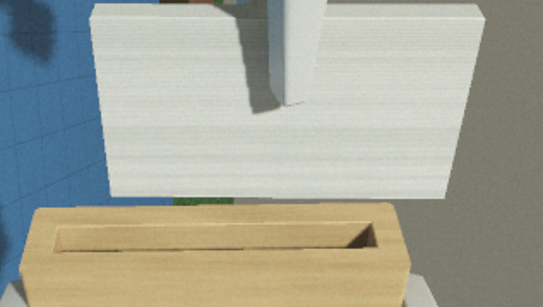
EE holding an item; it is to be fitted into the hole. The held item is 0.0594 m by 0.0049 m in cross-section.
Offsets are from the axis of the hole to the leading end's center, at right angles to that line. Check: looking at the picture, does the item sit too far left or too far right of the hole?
Too far right

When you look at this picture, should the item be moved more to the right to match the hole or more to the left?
left

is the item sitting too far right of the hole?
yes

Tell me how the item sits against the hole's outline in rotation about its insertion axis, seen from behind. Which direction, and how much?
Clockwise, 2 degrees

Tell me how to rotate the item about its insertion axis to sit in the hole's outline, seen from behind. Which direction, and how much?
Counterclockwise, 2 degrees

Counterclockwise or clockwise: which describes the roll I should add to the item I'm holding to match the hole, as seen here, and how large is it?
Counterclockwise, 2°.

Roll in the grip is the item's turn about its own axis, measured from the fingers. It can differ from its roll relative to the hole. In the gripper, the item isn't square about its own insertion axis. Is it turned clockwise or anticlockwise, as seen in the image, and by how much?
clockwise, 21°

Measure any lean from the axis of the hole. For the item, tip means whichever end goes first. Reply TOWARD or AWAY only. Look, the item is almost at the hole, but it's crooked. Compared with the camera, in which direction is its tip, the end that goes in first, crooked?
TOWARD
